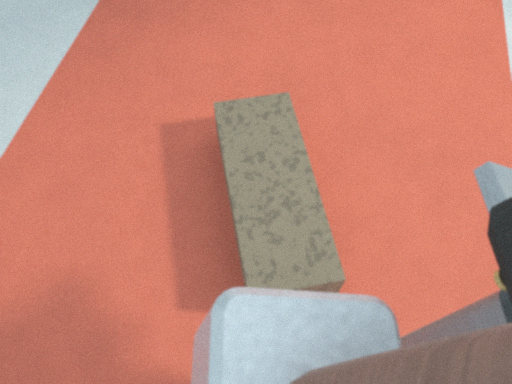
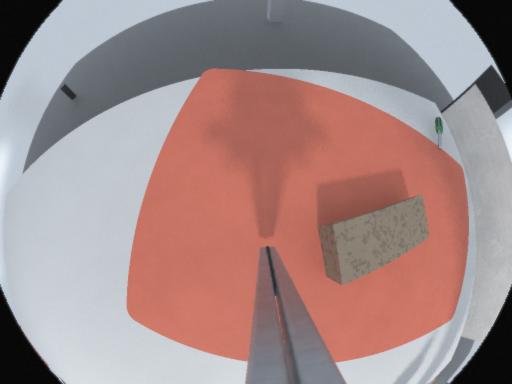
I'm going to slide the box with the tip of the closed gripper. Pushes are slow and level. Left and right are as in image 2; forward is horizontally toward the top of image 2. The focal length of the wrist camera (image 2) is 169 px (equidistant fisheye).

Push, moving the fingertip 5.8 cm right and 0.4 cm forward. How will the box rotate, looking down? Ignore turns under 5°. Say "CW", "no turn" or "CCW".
no turn

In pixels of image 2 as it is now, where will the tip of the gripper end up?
[336, 241]

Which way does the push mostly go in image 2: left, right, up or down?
right

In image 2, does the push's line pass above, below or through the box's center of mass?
Through it
